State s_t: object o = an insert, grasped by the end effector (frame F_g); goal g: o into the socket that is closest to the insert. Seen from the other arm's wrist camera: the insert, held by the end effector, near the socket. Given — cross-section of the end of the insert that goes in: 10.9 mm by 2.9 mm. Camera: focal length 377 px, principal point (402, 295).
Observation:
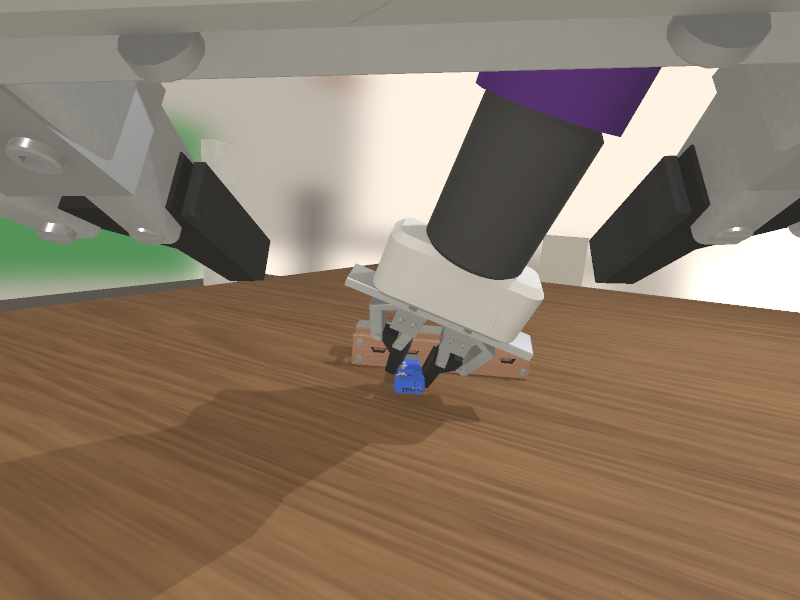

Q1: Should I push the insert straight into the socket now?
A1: Yes. It's lined up and straight, so push it straight in.
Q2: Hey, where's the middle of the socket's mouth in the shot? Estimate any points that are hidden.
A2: (410, 352)
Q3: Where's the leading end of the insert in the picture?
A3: (410, 355)
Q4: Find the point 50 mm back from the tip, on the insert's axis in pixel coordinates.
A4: (409, 382)
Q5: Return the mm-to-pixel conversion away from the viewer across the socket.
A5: 1.2
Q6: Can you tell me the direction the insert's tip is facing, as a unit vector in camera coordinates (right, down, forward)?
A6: [0.04, -0.18, 0.98]
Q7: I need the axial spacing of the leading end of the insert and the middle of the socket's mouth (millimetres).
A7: 6.9 mm
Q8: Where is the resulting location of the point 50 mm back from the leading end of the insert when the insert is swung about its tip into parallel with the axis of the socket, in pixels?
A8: (409, 382)
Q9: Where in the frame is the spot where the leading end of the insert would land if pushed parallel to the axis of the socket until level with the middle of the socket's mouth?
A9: (410, 352)
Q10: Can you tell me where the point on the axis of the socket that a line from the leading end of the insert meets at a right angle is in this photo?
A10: (410, 355)
